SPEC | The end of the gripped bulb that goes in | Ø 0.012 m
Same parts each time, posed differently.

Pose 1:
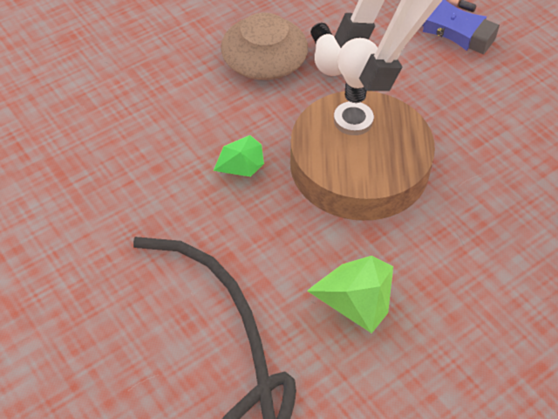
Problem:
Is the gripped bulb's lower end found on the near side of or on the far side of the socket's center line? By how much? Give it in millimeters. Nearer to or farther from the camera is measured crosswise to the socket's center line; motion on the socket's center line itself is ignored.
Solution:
Near side, 0.2 mm
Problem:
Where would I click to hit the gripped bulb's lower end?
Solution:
[355, 95]

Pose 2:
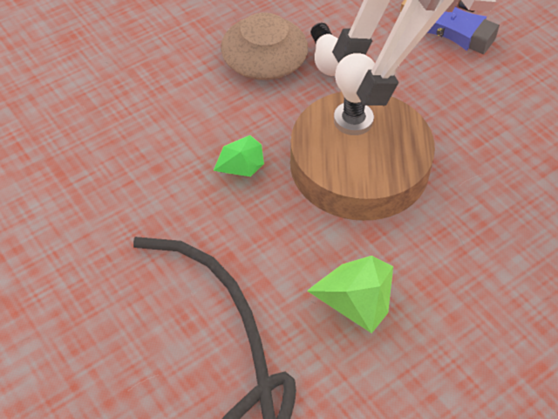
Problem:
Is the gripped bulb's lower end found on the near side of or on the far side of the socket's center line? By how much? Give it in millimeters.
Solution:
Near side, 0.6 mm
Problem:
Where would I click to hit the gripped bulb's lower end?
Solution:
[353, 111]

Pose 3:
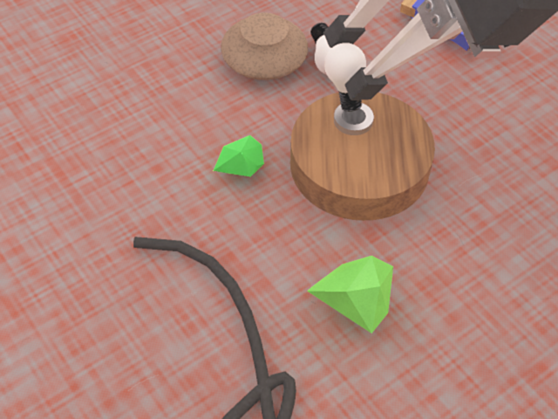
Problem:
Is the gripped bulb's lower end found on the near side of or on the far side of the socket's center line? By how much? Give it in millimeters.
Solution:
Far side, 3.4 mm
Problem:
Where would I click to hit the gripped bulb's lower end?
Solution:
[351, 106]

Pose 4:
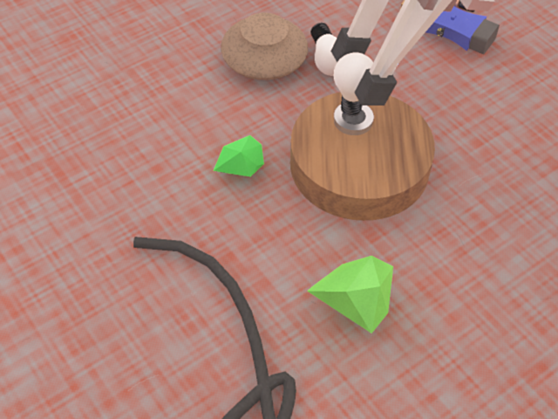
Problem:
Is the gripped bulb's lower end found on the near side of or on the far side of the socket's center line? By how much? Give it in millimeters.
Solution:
Near side, 1.1 mm
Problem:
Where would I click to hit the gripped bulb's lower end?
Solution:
[351, 109]

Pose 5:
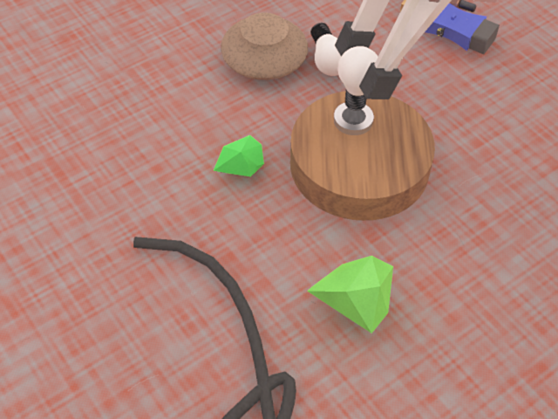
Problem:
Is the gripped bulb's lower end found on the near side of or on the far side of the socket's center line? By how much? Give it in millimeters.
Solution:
0.0 mm
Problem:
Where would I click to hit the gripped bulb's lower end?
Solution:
[355, 103]

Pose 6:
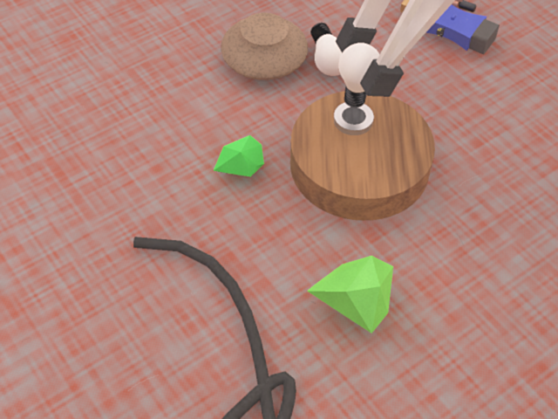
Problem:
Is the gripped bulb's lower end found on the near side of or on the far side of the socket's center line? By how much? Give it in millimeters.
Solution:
Near side, 0.3 mm
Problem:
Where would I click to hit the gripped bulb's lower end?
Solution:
[354, 100]

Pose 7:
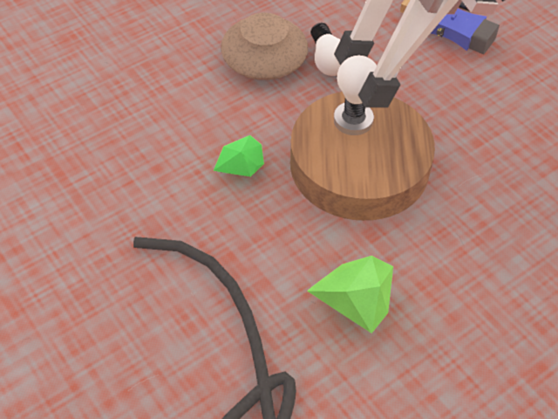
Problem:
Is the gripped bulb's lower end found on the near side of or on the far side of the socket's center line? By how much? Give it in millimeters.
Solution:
0.0 mm
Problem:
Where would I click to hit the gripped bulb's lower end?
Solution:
[354, 111]
